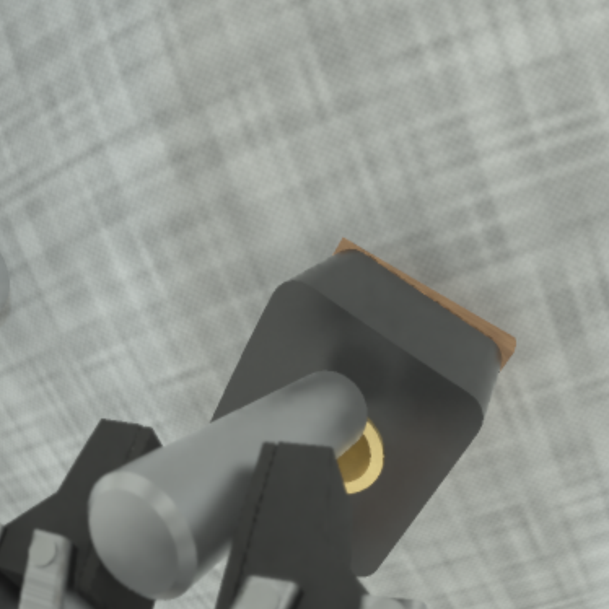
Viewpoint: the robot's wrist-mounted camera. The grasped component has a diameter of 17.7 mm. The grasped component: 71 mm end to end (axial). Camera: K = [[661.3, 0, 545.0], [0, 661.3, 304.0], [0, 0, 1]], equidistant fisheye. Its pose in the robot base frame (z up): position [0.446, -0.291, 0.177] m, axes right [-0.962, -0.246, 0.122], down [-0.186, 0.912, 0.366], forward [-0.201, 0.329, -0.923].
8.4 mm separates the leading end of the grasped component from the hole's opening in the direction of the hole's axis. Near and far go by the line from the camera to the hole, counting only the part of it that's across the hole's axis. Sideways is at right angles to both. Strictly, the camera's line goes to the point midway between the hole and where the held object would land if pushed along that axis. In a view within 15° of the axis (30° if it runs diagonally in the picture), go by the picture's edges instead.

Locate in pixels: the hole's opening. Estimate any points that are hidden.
(333, 449)
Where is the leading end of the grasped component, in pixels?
(331, 409)
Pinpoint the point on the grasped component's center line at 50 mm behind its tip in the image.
(214, 487)
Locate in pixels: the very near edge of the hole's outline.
(354, 423)
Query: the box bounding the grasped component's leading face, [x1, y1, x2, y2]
[302, 376, 362, 440]
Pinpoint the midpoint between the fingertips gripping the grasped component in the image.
(224, 467)
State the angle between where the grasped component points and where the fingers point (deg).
37.4°
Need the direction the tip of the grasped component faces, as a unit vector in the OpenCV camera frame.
[0.06, -0.09, 0.99]
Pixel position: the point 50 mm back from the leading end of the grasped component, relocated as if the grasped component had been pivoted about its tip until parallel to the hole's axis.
(227, 537)
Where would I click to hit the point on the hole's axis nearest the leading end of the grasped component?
(321, 465)
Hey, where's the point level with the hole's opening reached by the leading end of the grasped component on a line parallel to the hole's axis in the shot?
(344, 394)
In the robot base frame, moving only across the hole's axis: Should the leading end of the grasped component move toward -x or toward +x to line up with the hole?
+x
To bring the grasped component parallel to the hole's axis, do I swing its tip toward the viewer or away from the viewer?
toward
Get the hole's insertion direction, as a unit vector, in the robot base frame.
[-0.19, 0.07, -0.98]
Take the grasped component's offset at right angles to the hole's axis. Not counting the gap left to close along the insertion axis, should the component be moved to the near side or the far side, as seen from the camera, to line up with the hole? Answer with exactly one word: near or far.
far
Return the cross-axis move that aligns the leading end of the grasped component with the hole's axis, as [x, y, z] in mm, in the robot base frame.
[0.8, 15.0, 0.9]
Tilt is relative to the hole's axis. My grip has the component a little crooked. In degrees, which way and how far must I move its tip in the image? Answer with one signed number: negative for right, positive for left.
6.9°
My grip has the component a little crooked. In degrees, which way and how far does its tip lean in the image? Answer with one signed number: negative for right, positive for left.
-6.9°
